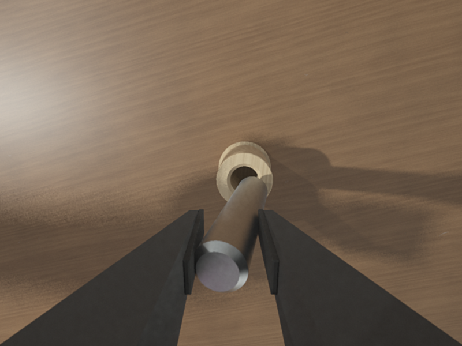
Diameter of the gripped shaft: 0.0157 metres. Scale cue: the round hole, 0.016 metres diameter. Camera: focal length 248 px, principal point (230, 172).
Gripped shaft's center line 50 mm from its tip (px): (233, 234)
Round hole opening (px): (244, 180)
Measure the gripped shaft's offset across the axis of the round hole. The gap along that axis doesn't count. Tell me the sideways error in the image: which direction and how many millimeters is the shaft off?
Right, 4 mm
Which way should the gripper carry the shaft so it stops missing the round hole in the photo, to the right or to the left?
It should carry it to the left.
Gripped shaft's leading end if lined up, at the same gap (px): (244, 184)
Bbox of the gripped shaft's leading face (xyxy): [242, 179, 264, 200]
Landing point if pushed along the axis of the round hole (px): (252, 186)
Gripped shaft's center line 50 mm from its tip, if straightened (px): (257, 236)
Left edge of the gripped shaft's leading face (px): (242, 190)
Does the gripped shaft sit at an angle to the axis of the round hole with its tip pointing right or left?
Right
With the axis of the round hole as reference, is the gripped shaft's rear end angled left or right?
Left
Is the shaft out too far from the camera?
Yes
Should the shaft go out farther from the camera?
No
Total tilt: 9°
